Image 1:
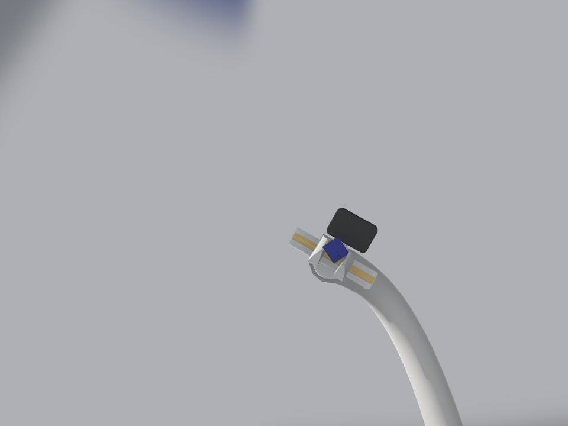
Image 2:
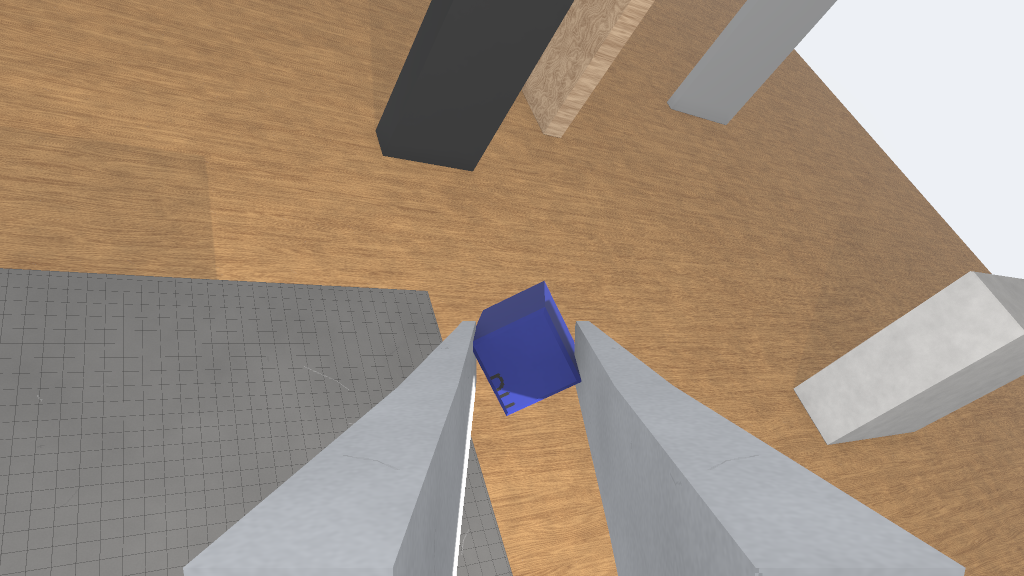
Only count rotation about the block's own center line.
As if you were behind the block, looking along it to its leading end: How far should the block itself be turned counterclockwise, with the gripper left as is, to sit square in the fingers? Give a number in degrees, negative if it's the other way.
-27
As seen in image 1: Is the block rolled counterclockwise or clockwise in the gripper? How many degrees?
27 deg clockwise
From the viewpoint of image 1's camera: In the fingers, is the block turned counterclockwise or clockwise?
Clockwise
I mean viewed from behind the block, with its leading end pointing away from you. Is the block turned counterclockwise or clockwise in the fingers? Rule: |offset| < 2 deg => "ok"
Counterclockwise
